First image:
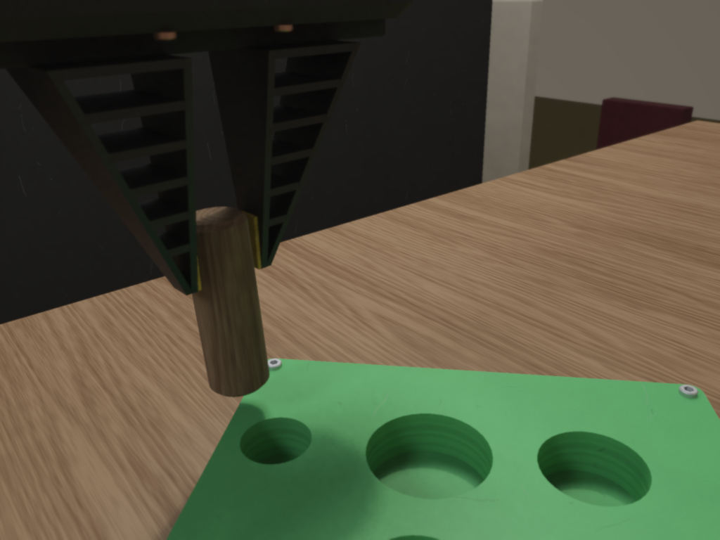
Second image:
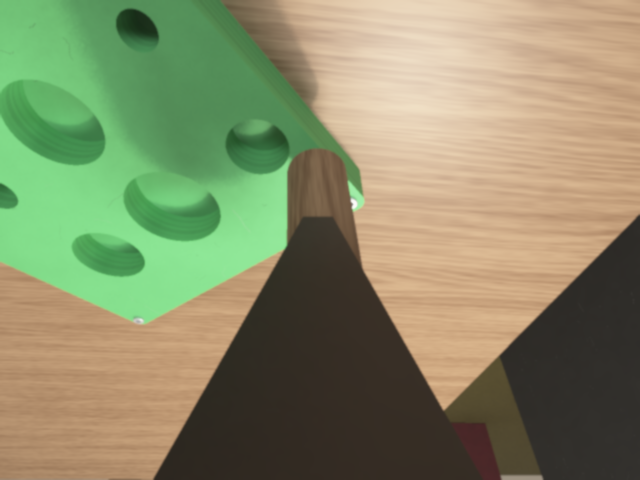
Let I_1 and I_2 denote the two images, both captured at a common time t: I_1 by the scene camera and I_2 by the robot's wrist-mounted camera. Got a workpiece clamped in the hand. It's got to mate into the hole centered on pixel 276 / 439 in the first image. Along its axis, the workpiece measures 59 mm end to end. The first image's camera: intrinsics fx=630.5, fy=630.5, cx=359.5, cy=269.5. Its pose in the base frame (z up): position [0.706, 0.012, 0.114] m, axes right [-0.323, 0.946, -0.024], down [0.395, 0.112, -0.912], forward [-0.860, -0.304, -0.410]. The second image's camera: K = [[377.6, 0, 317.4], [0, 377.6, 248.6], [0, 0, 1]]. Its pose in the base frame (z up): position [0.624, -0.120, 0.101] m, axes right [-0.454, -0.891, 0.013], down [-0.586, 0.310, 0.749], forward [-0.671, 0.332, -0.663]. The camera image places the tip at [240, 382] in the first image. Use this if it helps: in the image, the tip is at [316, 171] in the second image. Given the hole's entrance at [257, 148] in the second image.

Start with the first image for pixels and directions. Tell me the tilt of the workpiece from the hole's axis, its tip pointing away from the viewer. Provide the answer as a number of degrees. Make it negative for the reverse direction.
-1.2

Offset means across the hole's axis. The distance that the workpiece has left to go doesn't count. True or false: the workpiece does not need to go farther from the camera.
True

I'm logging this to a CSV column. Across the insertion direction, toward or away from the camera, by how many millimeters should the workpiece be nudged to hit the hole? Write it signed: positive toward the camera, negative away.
18.7

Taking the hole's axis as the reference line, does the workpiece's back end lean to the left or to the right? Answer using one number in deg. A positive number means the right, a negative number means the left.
-2.1

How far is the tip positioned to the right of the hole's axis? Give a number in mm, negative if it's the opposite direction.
-9.4

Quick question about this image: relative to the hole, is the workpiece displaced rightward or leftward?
It's displaced leftward.
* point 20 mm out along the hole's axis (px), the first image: [270, 386]
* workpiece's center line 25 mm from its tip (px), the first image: [229, 316]
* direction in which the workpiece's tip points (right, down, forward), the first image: [0.06, 0.92, 0.40]
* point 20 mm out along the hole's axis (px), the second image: [252, 184]
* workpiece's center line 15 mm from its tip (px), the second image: [318, 199]
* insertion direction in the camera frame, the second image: [-0.01, -0.75, 0.66]
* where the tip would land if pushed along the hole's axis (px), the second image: [316, 152]
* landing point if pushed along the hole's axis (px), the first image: [243, 409]
